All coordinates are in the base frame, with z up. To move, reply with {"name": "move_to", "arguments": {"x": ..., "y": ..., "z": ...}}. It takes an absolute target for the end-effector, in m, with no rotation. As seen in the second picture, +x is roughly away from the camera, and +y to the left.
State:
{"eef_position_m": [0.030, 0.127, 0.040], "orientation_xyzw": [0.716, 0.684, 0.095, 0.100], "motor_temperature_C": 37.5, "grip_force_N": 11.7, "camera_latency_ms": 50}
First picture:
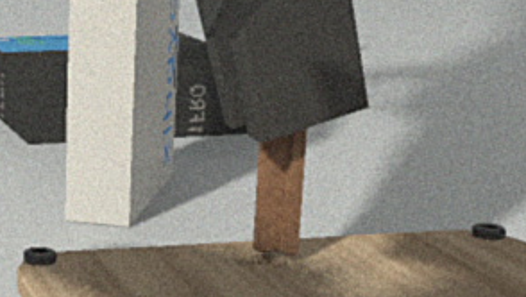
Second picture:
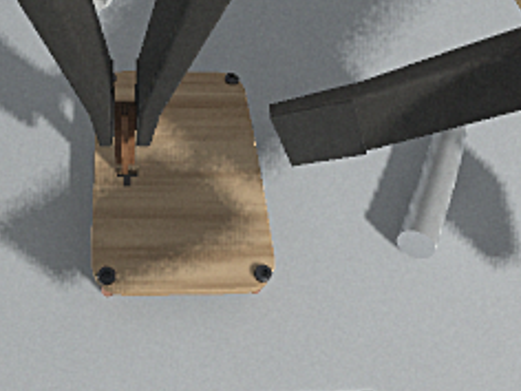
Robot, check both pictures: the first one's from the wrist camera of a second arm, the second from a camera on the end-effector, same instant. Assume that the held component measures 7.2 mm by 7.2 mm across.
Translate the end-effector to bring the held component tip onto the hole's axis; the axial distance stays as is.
{"name": "move_to", "arguments": {"x": 0.027, "y": 0.126, "z": 0.040}}
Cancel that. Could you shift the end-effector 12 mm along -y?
{"name": "move_to", "arguments": {"x": 0.030, "y": 0.115, "z": 0.040}}
